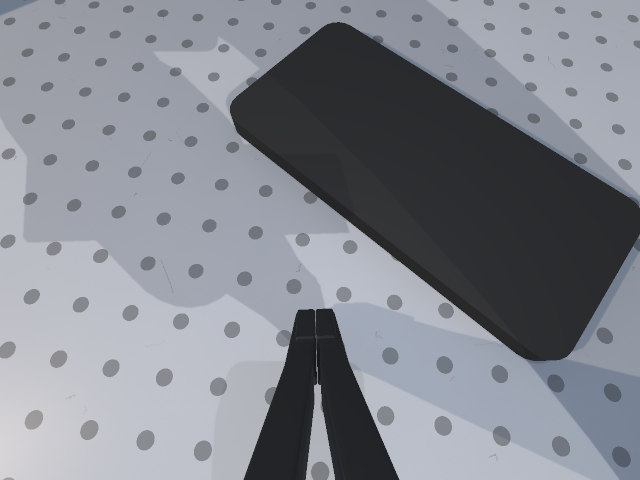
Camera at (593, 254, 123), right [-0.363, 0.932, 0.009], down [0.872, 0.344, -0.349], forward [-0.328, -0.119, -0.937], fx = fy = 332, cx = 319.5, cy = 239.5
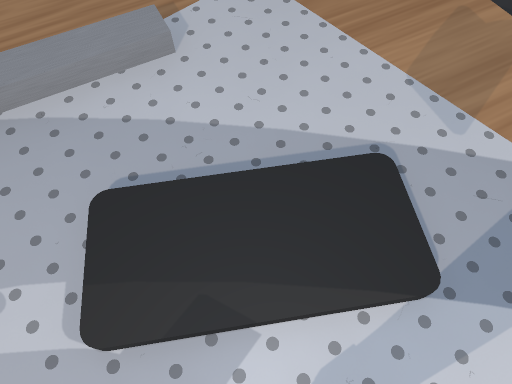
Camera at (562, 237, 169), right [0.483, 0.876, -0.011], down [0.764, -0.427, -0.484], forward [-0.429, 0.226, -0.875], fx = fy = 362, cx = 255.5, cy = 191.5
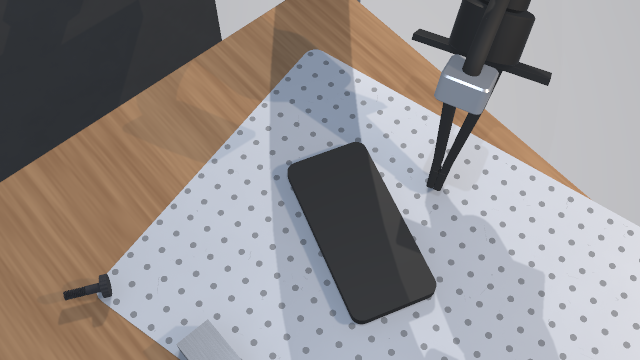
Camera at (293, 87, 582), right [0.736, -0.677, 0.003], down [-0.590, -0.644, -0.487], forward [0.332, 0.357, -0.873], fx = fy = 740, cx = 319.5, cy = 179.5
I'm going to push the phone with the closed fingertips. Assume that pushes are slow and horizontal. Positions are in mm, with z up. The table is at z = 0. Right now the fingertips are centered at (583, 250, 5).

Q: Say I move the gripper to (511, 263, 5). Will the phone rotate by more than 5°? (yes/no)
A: no

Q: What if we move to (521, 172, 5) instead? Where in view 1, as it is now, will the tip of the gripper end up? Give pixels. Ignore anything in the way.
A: (202, 125)
